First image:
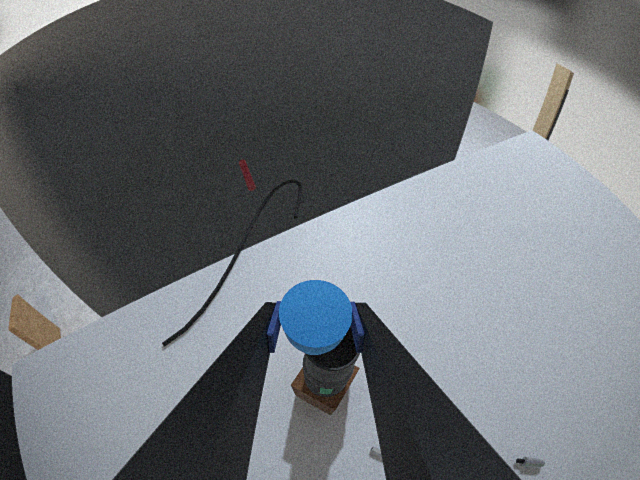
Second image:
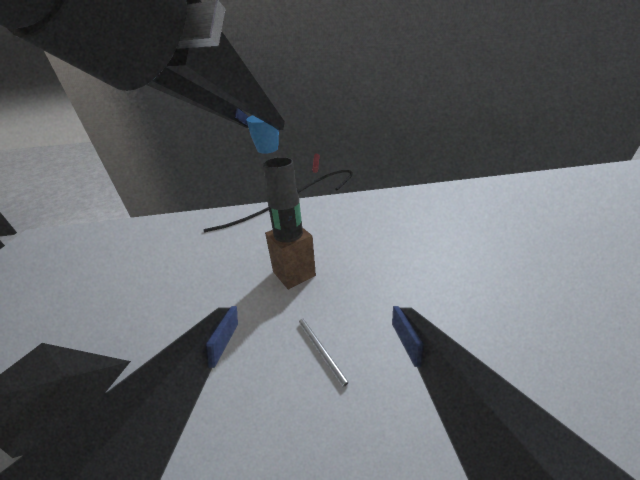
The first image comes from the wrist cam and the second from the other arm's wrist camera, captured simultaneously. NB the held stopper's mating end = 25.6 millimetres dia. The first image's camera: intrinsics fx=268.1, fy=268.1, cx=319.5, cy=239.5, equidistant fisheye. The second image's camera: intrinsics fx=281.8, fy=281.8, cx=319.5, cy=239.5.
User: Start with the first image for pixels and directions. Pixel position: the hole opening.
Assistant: (332, 343)
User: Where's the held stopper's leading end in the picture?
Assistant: (314, 334)
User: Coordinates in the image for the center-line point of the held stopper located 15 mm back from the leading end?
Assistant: (314, 324)
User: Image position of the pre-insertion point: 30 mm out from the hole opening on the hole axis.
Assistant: (337, 318)
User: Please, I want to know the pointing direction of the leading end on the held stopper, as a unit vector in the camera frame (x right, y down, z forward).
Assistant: [-0.04, 0.61, 0.79]
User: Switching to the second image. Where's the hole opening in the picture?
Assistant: (277, 162)
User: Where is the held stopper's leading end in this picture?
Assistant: (267, 149)
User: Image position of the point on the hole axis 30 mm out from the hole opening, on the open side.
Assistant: (273, 129)
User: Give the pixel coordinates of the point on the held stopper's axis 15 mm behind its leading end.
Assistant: (264, 133)
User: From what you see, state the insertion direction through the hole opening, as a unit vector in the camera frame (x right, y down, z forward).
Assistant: [0.05, 0.81, 0.58]
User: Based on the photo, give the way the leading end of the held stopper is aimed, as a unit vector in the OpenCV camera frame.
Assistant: [0.06, 0.77, 0.64]
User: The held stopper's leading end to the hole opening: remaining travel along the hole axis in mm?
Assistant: 11.6 mm
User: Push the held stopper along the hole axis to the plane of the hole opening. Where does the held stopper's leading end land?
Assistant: (269, 161)
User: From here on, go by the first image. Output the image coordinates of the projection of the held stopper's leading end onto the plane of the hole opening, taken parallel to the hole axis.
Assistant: (314, 342)
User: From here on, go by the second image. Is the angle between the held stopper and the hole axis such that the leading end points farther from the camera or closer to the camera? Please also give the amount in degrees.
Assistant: 4° farther
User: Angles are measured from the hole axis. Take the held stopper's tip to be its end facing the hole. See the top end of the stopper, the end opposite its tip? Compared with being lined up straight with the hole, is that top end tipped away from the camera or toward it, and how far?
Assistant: Toward the camera, 4 degrees.
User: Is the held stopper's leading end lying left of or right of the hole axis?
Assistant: Left
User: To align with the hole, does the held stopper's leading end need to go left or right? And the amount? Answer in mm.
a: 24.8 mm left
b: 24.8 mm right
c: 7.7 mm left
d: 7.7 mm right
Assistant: d
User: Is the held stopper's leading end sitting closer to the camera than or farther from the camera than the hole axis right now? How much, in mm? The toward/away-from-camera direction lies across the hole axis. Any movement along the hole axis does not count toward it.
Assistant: 5.5 mm farther
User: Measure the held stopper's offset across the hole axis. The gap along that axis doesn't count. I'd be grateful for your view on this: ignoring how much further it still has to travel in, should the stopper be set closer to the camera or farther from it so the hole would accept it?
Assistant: closer
